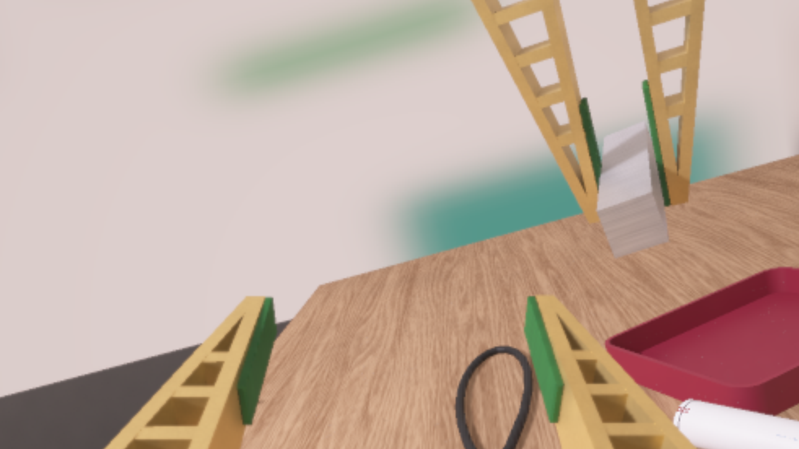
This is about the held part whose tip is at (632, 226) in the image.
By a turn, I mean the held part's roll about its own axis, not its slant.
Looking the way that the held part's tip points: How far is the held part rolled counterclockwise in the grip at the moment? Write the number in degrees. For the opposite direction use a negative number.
-7

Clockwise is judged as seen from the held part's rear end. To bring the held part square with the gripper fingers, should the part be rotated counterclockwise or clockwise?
counterclockwise

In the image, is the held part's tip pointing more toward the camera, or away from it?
toward
